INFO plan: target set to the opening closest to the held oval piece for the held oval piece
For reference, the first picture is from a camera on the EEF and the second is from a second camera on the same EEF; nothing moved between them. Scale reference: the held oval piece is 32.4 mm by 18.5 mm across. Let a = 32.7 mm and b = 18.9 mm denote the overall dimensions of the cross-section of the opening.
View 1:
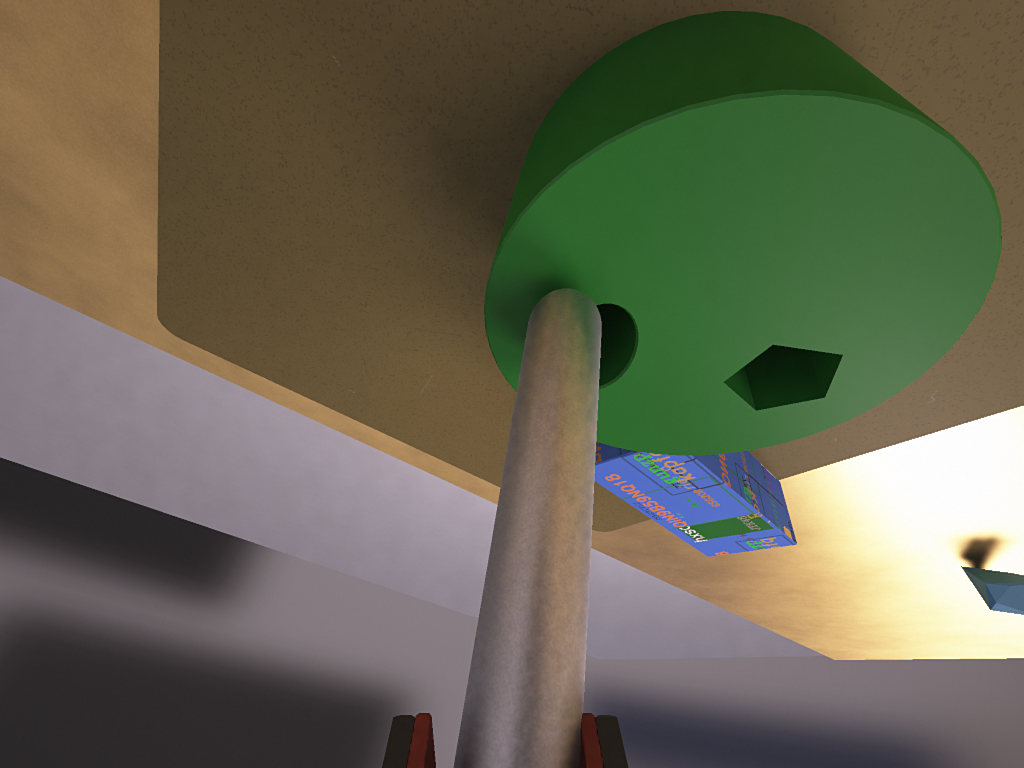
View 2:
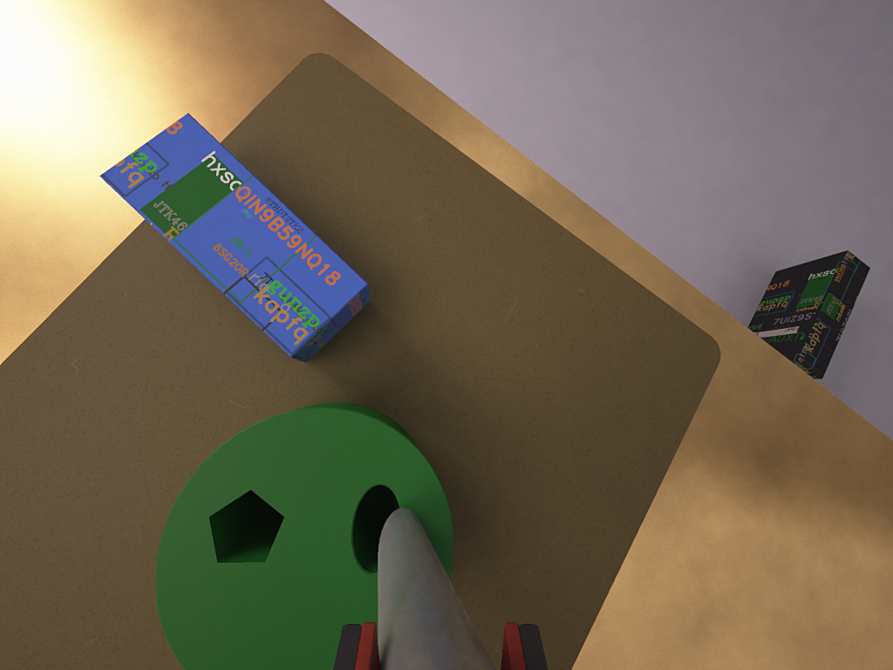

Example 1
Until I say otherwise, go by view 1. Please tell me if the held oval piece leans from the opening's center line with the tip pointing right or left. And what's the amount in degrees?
Right, 0.5 degrees
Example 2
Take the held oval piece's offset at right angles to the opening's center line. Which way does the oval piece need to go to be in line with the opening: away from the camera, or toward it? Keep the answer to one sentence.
It needs to go away from the camera.
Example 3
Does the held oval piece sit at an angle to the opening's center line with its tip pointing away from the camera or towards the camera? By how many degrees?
Towards, 7.6 degrees
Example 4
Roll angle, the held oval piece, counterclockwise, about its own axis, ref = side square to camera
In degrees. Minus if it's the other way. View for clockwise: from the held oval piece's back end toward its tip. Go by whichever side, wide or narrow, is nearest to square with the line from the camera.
-1.2
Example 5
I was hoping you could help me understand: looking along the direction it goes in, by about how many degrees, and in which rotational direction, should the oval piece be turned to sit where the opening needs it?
3.1° clockwise
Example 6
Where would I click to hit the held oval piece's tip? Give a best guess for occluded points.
x=563, y=334
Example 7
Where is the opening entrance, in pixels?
x=597, y=351
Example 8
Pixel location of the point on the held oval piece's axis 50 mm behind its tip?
x=541, y=535
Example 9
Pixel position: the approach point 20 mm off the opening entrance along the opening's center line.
x=595, y=410
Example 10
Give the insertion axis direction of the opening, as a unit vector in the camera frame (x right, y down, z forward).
[0.16, -0.75, 0.64]
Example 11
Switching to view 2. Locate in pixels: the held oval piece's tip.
x=402, y=553
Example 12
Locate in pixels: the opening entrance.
x=377, y=528
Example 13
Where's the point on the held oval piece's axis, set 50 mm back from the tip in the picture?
x=413, y=607
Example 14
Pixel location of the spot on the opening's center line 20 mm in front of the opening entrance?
x=377, y=549
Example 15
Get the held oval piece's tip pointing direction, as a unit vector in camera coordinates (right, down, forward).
[-0.16, 0.28, 0.95]
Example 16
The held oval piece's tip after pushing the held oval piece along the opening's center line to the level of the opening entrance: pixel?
x=401, y=549
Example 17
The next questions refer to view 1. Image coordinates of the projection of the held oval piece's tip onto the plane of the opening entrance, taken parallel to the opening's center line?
x=564, y=324
